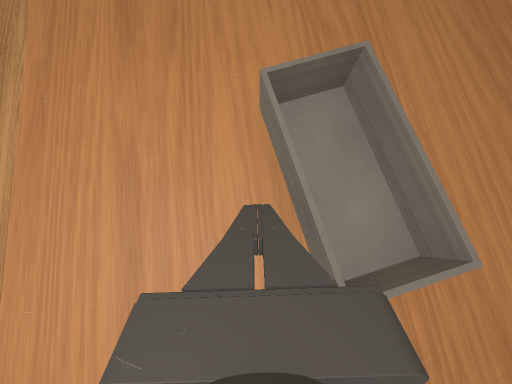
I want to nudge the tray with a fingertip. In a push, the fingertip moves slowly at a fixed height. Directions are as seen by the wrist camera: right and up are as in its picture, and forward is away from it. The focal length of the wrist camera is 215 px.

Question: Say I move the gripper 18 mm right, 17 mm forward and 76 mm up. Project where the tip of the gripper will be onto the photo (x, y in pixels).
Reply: (281, 104)

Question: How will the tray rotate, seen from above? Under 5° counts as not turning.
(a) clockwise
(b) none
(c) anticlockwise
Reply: a
